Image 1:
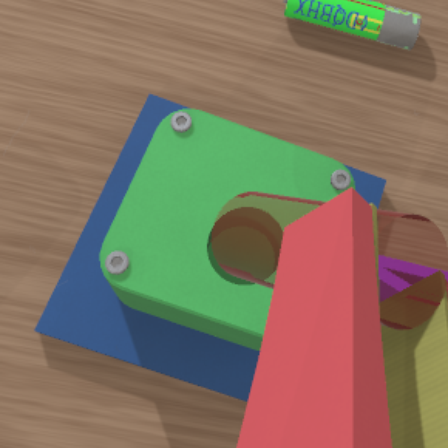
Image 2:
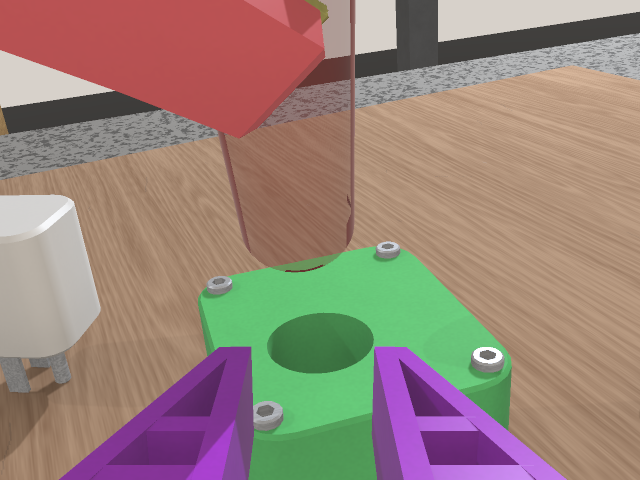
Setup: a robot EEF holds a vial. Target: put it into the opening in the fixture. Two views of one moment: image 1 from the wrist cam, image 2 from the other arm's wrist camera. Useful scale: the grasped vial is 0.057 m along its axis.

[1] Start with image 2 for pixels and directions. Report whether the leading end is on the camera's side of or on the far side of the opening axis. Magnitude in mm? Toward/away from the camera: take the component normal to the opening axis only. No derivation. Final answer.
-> 0.4 mm to the far side
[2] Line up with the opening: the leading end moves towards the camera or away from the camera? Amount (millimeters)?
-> 0.4 mm towards
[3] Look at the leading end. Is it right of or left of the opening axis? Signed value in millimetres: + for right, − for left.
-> -2.0
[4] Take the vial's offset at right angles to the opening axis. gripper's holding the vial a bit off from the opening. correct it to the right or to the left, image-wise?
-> to the right
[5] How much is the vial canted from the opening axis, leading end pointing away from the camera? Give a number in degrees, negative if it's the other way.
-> 31
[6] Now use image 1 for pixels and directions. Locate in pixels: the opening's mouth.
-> (246, 245)
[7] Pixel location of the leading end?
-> (247, 233)
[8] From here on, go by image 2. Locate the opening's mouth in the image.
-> (320, 341)
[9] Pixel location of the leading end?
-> (297, 227)
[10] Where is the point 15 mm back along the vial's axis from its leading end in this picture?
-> (291, 172)
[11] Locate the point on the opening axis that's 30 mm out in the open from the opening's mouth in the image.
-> (306, 193)
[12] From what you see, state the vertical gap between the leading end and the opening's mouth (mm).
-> 23.7
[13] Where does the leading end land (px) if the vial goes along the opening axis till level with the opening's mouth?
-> (309, 341)
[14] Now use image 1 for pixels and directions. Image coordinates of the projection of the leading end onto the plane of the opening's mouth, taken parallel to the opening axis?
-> (241, 251)
